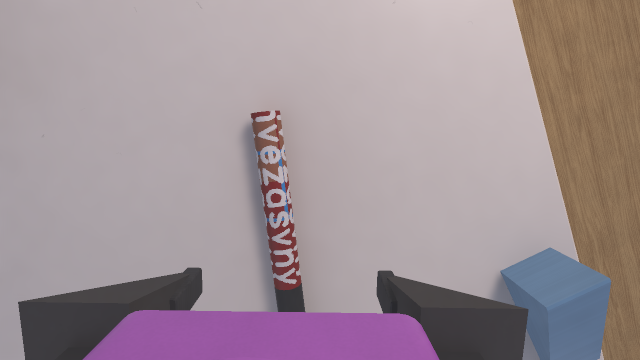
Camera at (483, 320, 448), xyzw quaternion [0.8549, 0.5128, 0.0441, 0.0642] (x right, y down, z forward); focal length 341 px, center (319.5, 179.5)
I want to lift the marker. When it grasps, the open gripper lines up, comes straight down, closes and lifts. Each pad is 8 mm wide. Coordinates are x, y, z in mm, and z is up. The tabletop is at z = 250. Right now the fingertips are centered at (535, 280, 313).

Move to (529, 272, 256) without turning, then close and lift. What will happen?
It's held firmly, and lifts cleanly.

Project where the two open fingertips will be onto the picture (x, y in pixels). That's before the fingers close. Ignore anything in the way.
(218, 234) and (344, 236)
